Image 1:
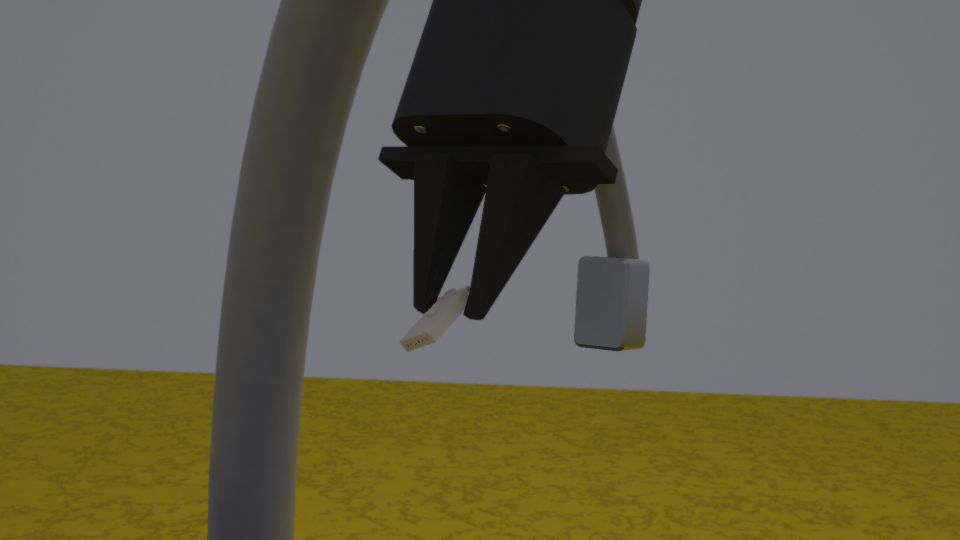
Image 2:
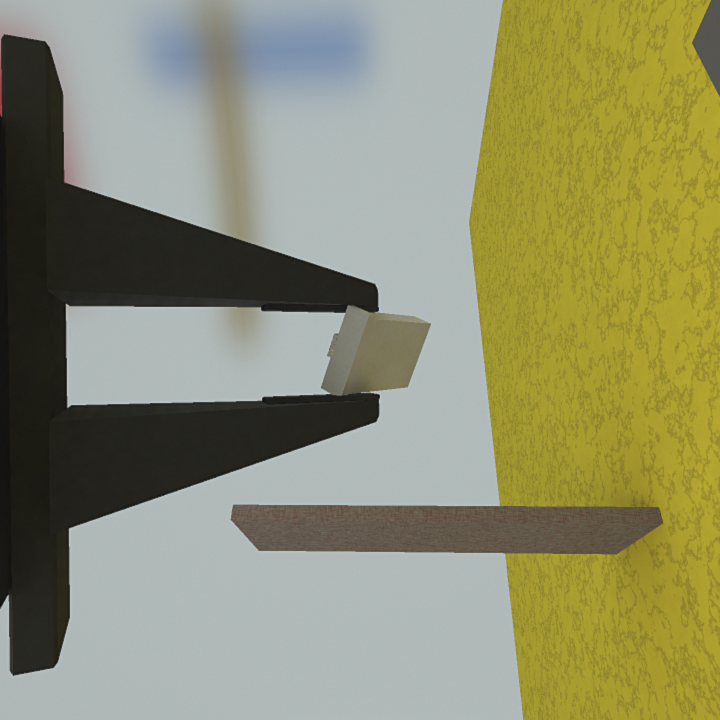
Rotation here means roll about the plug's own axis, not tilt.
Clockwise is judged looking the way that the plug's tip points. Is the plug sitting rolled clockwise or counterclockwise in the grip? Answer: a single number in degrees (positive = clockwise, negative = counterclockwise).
23

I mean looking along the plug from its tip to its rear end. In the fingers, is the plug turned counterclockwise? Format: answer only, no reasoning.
yes

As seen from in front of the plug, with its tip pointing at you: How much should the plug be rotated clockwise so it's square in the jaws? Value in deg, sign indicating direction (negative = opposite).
23
